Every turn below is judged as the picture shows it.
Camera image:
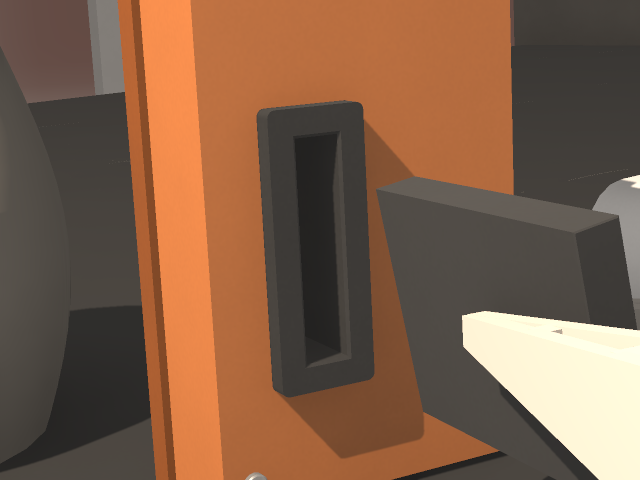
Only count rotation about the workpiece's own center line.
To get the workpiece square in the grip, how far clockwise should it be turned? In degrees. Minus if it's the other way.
10
